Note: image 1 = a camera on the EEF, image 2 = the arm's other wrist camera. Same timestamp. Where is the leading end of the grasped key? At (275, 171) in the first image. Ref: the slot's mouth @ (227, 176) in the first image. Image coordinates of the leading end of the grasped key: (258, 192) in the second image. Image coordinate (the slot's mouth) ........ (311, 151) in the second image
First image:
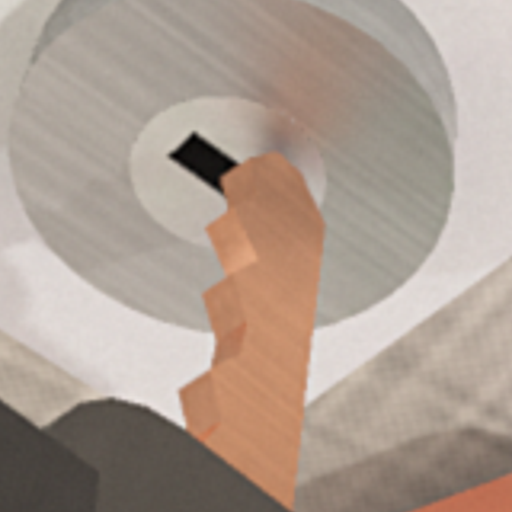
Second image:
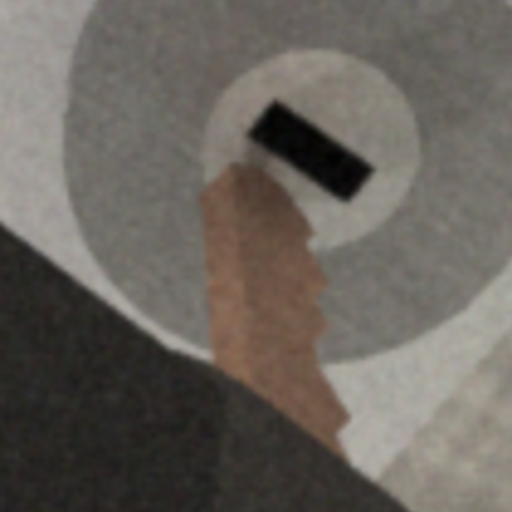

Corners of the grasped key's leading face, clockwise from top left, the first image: (249, 171), (276, 150), (301, 172), (273, 192)
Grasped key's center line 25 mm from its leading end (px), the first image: (231, 438)
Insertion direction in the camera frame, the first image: [0.14, -0.63, 0.76]
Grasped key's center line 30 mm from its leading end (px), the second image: (298, 480)
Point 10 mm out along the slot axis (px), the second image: (327, 222)
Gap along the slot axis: 1.5 mm
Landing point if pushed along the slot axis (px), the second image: (257, 182)
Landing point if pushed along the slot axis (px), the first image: (277, 158)
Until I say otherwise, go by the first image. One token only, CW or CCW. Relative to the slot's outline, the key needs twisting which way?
CCW
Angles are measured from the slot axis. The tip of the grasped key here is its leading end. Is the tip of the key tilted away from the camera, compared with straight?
Yes
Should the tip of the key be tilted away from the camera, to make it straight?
No
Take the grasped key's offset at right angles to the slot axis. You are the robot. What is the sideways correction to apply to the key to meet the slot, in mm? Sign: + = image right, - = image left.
-3.2 mm
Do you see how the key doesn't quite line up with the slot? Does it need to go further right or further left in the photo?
It needs to go further left.
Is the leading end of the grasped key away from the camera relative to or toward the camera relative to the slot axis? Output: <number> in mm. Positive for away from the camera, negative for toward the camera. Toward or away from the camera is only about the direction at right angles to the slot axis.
-2.4
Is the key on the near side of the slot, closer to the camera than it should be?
Yes
